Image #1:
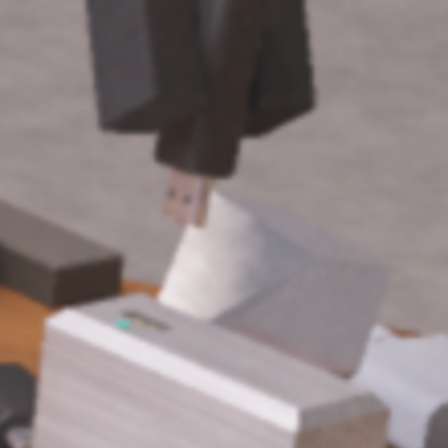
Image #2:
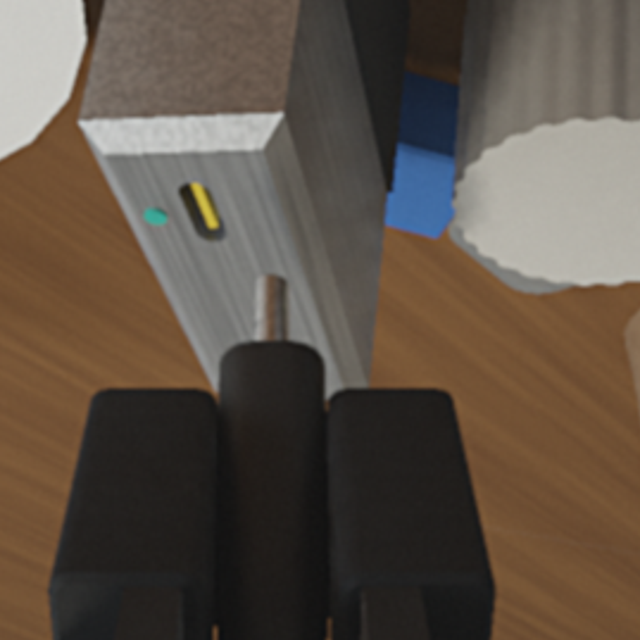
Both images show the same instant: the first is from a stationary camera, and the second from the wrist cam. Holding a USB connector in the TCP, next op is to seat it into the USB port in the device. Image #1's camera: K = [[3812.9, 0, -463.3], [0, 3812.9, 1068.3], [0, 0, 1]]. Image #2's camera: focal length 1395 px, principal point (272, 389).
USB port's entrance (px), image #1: (146, 320)
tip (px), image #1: (183, 222)
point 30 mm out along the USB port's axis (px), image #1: (173, 94)
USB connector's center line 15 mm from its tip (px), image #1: (204, 107)
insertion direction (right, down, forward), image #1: [-0.03, 0.86, 0.51]
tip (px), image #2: (272, 303)
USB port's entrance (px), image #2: (203, 213)
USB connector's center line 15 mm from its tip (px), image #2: (272, 474)
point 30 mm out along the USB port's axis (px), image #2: (147, 542)
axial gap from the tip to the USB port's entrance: 0.0110 m
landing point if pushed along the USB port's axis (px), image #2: (287, 187)
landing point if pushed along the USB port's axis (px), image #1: (173, 302)
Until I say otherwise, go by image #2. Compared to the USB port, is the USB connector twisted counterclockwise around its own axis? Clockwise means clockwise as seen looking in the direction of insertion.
no
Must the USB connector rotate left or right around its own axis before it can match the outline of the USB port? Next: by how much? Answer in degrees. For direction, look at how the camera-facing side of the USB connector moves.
12° left
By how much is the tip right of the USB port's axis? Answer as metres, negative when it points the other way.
0.0066
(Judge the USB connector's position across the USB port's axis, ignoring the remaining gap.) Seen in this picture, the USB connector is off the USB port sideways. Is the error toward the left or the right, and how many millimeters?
Toward the right, 6.6 mm
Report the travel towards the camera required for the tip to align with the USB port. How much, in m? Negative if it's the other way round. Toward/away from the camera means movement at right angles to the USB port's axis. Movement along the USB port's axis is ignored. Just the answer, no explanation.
-0.0057
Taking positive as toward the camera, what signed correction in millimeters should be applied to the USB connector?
-5.7 mm
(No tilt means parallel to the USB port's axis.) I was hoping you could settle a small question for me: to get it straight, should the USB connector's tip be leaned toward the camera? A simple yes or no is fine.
Yes
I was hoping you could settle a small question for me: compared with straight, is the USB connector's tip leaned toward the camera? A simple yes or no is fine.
No
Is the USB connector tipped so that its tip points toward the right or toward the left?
Its tip points toward the left.
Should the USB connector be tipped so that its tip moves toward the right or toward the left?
Its tip should move toward the right.
